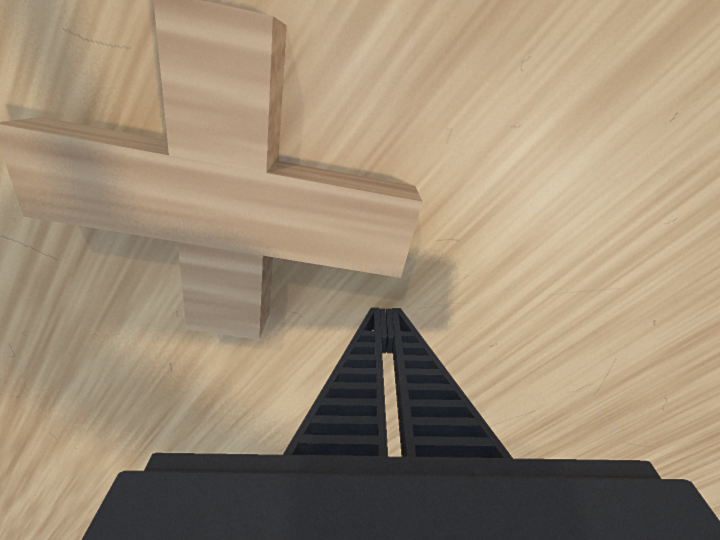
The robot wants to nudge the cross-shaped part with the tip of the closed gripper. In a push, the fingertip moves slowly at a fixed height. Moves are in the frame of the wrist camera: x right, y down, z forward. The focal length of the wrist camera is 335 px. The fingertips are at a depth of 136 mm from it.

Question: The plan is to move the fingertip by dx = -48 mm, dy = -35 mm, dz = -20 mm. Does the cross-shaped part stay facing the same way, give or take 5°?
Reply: Yes

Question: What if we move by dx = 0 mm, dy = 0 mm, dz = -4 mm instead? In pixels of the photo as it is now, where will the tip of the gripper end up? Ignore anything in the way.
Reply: (385, 317)
